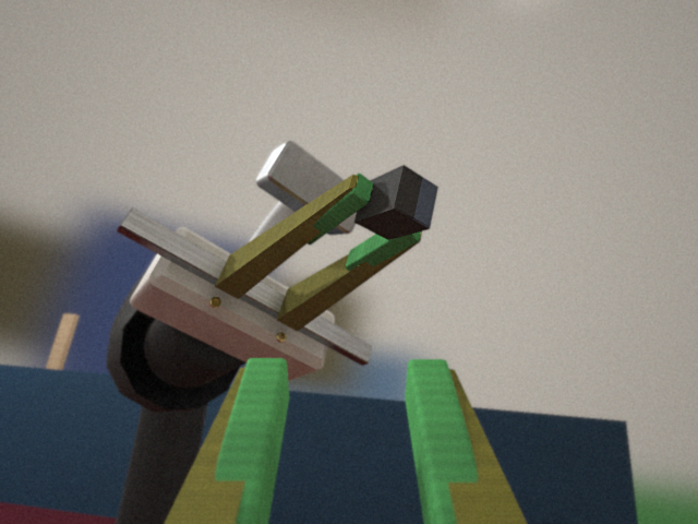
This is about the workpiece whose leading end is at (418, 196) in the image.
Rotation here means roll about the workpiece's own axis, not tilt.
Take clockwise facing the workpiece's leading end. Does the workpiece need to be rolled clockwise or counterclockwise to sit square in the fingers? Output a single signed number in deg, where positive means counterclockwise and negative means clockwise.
-9

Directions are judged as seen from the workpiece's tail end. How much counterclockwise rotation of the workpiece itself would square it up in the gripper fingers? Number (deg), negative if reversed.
+9

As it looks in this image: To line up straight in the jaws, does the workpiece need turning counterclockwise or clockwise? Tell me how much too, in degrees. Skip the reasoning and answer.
9° clockwise

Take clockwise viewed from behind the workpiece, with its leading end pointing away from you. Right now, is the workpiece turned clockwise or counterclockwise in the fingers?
clockwise
